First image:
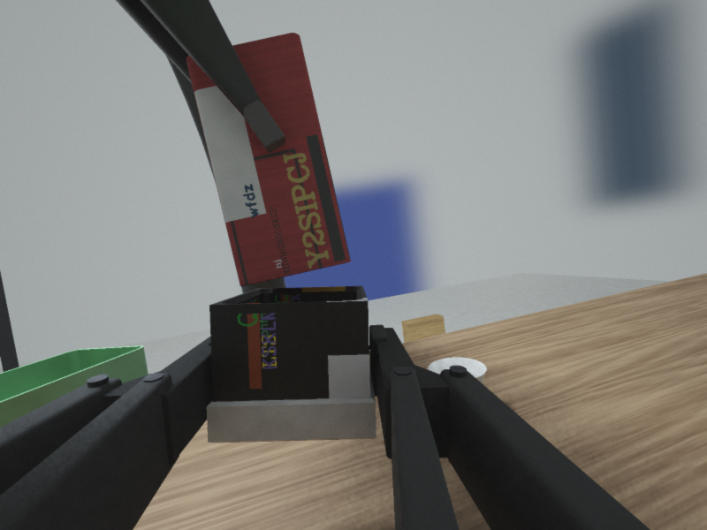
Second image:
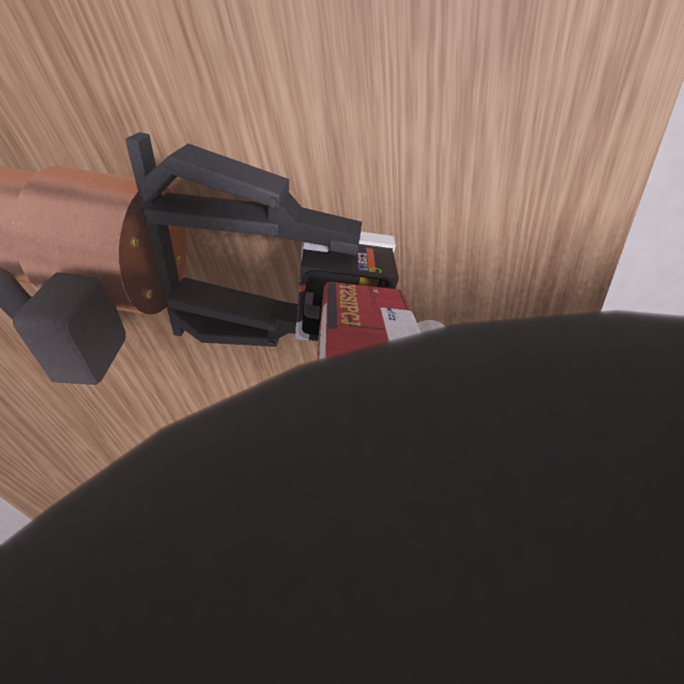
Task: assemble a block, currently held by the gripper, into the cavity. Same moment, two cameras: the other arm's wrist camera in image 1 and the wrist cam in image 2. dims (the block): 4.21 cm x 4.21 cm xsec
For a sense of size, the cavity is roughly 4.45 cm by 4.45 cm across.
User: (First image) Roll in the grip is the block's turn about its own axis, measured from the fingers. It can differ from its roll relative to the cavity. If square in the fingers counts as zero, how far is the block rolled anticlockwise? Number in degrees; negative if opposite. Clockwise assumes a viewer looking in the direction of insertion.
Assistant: -7
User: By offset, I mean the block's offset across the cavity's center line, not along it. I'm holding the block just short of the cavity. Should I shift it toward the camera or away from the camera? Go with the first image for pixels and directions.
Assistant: I should shift it toward the camera.
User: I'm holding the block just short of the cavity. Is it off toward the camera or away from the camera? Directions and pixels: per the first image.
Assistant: It's off away from the camera.
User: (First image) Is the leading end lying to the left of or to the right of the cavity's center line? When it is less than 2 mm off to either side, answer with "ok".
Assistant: ok
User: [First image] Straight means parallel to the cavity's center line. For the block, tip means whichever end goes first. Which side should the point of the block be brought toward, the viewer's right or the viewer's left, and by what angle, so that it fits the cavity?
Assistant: The viewer's left, 11°
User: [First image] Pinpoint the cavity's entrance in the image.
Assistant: [301, 293]
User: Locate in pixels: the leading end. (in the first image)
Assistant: [303, 271]
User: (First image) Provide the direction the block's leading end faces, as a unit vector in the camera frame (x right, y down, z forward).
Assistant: [0.22, 0.97, 0.03]
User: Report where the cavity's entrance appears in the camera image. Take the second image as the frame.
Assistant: [343, 310]
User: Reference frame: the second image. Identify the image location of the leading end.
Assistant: [359, 321]
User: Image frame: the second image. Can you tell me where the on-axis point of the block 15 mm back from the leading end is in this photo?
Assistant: [361, 335]
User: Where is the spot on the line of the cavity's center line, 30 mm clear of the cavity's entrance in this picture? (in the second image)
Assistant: [343, 348]
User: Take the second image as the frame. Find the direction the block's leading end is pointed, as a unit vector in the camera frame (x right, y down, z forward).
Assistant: [-0.03, -0.53, 0.85]
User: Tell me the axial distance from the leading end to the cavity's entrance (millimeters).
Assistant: 8.3
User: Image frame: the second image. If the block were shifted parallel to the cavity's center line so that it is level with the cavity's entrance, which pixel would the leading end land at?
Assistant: [358, 311]
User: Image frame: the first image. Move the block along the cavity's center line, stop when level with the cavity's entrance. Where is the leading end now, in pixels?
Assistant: [303, 291]
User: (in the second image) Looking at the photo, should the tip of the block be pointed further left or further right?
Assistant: It should be pointed further right.
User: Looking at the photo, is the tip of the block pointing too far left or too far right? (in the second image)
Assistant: It's pointing too far left.
